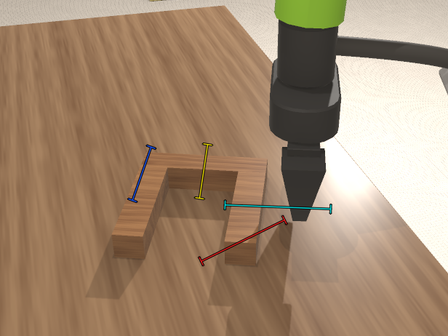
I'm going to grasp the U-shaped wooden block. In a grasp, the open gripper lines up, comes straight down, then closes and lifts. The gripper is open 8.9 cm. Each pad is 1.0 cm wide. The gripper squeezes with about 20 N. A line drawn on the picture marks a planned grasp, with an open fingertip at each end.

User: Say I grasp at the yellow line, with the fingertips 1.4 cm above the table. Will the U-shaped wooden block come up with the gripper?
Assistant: Yes
